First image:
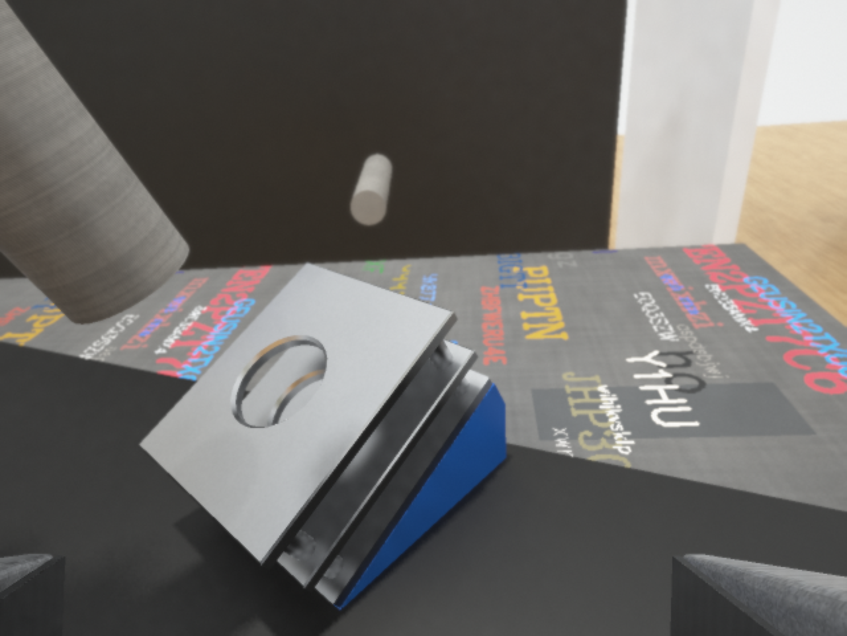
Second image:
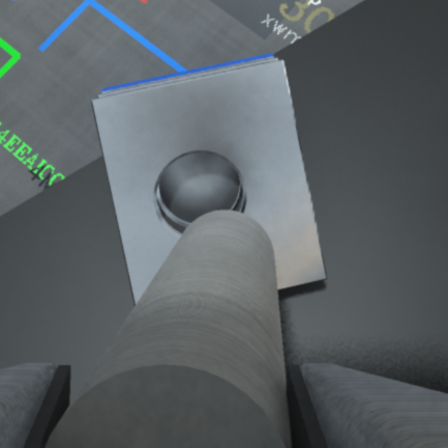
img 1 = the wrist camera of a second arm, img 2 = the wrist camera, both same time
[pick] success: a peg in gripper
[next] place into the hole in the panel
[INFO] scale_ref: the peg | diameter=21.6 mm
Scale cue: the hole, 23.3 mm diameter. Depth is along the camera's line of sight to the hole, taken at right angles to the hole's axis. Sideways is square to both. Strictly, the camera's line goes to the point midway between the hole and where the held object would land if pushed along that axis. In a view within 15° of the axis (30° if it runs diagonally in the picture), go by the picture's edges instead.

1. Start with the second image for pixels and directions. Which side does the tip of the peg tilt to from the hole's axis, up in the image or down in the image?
Down
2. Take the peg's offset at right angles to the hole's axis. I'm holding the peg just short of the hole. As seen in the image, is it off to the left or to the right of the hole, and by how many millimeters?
To the right, 4.8 mm
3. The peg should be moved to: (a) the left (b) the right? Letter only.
a
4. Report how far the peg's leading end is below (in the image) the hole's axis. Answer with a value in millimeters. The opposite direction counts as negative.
5.0
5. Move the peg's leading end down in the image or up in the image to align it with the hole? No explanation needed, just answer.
Up
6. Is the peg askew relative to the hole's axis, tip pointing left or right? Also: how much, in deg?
Right, 5°
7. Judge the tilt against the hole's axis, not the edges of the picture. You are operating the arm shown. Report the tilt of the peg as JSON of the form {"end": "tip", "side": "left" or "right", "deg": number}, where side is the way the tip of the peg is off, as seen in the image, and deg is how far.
{"end": "tip", "side": "right", "deg": 5}
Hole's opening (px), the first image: (278, 379)
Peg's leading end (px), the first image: (129, 279)
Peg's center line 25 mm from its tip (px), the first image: (9, 140)
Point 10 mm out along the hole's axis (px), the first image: (252, 353)
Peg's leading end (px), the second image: (224, 260)
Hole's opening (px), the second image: (200, 196)
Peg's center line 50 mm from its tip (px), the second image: (209, 322)
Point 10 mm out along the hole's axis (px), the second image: (200, 205)
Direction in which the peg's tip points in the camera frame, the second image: [0.01, 0.08, 1.00]
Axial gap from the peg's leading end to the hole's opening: 40.9 mm
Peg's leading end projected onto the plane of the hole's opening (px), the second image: (218, 214)
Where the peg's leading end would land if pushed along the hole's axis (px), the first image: (270, 405)
